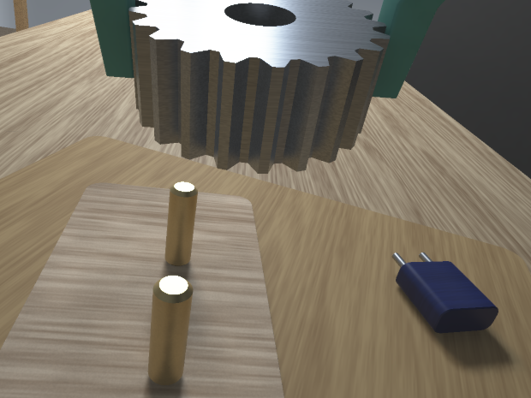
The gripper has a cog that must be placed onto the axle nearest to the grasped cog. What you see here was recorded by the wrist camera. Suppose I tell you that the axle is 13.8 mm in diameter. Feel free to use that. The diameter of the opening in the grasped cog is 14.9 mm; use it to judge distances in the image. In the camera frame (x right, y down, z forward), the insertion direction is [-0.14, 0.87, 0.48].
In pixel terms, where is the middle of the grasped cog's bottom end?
(249, 106)
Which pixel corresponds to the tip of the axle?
(173, 284)
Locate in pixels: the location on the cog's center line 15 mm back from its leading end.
(256, 44)
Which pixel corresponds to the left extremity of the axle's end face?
(159, 283)
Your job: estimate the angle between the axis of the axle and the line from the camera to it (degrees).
49.2
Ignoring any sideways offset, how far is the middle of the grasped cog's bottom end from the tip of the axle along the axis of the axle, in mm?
71 mm
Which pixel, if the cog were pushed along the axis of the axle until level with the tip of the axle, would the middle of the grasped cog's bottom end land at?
(215, 323)
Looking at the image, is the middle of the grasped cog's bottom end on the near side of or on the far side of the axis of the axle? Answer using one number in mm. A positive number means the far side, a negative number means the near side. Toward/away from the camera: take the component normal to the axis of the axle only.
-16
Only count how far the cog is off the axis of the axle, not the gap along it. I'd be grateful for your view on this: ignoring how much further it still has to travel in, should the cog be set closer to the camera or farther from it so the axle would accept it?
farther
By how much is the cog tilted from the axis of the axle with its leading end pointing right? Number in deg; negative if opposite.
3.4
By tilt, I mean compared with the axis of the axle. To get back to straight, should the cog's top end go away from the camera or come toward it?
Away
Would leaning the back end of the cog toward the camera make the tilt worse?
Yes
